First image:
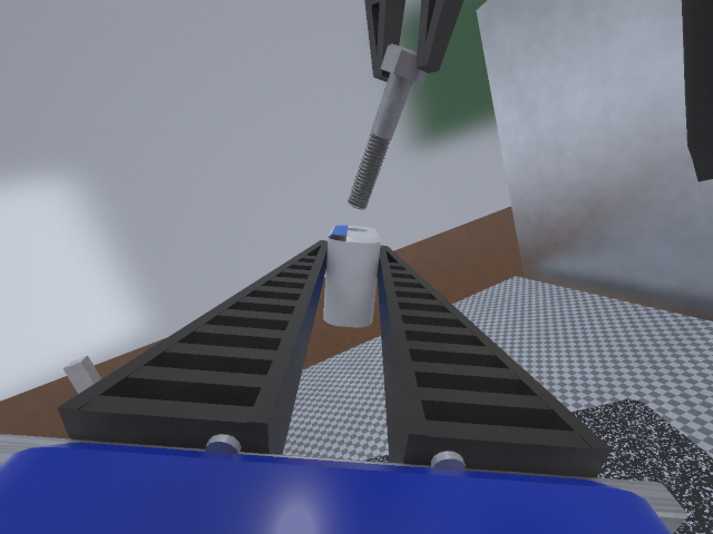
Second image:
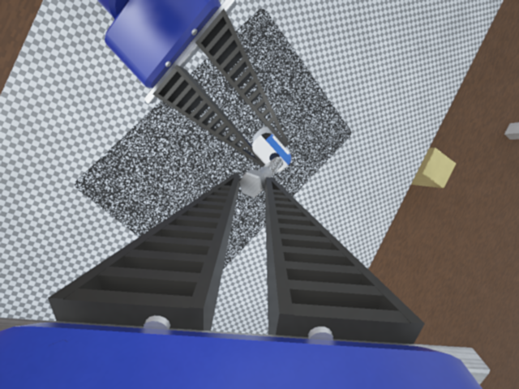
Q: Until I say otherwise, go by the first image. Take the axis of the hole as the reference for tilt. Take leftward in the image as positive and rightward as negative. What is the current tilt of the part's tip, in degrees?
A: 14.3°
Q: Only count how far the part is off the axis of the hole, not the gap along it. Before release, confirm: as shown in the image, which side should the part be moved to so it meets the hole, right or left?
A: Right
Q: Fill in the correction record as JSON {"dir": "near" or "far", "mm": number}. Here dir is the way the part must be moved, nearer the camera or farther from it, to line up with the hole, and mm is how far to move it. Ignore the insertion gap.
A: {"dir": "near", "mm": 2.4}
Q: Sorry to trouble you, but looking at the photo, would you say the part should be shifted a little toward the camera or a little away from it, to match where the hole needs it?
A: toward
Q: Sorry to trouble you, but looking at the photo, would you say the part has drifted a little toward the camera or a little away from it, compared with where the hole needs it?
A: away
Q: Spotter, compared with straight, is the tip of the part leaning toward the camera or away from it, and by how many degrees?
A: Away from the camera, 15.0°
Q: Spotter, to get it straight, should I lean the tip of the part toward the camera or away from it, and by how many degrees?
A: Toward the camera, 15.0°
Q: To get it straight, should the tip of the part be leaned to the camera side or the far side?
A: Lean it 15.0° to the camera side.
